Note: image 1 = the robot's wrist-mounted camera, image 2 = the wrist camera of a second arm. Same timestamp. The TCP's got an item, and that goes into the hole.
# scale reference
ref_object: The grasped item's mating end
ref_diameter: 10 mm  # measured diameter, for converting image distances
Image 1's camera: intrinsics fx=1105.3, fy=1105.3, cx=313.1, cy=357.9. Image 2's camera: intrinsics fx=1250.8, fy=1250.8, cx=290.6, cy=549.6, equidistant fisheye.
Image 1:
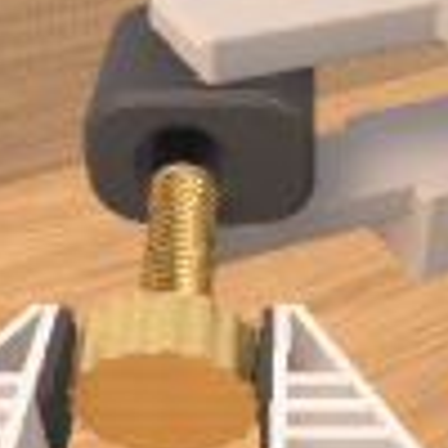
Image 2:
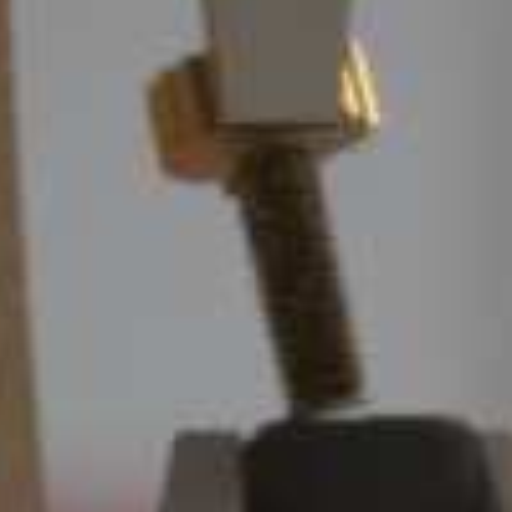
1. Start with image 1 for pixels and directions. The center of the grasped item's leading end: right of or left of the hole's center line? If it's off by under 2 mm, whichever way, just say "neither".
neither
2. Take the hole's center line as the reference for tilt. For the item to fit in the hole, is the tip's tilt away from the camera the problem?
No
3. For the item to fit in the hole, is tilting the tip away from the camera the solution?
Yes
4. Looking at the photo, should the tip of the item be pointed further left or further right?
It should be pointed further right.
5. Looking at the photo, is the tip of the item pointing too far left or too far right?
It's pointing too far left.
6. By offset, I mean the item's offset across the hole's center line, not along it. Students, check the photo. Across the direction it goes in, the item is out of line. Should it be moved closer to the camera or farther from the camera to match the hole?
Closer
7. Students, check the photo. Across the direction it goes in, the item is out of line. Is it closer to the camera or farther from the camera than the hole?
Farther
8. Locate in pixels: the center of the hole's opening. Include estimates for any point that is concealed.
(185, 167)
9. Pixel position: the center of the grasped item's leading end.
(185, 187)
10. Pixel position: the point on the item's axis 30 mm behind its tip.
(170, 354)
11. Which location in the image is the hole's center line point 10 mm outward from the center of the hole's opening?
(179, 208)
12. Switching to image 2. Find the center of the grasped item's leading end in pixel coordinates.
(329, 411)
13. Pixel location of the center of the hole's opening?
(349, 428)
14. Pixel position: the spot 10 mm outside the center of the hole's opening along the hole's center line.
(346, 334)
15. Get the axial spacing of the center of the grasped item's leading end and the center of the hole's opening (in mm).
1.8 mm
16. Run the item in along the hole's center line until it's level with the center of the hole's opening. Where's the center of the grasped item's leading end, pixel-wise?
(329, 428)
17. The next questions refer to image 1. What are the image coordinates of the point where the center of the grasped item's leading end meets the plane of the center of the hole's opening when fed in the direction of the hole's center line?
(186, 180)
